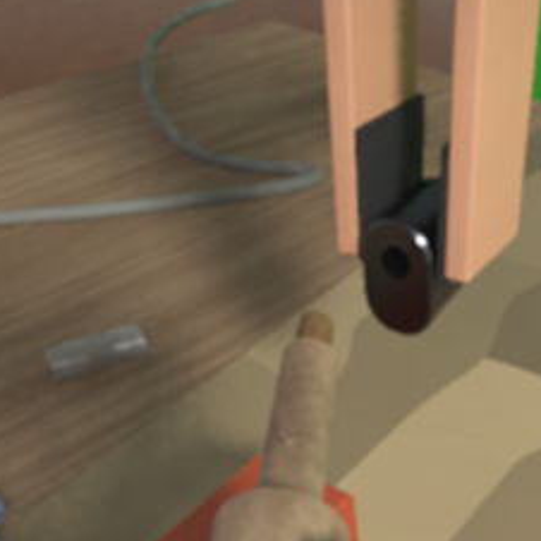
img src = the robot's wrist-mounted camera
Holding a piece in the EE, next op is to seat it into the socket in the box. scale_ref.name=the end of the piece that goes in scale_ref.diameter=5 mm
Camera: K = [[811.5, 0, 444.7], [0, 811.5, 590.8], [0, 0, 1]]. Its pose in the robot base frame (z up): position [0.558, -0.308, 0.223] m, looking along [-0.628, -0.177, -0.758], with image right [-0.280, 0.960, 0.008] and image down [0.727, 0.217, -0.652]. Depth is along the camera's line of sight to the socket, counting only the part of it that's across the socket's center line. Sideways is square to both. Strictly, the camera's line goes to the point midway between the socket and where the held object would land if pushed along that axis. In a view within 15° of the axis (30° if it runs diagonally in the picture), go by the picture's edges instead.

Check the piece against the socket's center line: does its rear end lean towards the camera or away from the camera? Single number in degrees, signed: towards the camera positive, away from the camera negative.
19
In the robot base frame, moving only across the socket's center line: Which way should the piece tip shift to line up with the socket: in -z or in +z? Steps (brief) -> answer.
Move down in the image ≈ 1.6 mm, along [0.10, 0.73, -0.68]
Move away from the camera ≈ 2.9 mm, along [-0.12, -0.67, -0.74]
z: 1.6 × -0.68 + 2.9 × -0.74 = -3.2 mm
=> -z
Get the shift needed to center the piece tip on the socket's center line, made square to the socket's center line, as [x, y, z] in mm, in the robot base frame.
[-0.2, -0.8, -3.2]
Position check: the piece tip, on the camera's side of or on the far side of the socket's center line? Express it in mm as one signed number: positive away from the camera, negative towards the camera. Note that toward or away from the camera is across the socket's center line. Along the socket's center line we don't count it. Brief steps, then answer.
Tip at [316, 325], socket at [395, 262]
Gap along the axis ≈ 25.7 mm
Pushed straight in, it lands at [399, 244]
Its miss has a component of 14.4 px towards the camera
Scale that way ≈ 4.95 px/mm
Offset = 14.4 / 4.95 = 2.9 mm
=> -2.9
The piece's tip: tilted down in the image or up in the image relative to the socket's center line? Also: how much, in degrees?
Up, 18°
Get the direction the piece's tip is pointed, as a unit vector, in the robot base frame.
[-0.96, -0.29, 0.01]
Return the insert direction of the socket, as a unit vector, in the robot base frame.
[-0.99, 0.15, 0.02]
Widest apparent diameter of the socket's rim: 36 px
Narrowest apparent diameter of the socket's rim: 27 px
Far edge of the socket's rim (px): [386, 271]
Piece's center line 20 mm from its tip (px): [302, 412]
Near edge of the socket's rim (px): [405, 252]
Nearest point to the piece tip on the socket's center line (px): [314, 343]
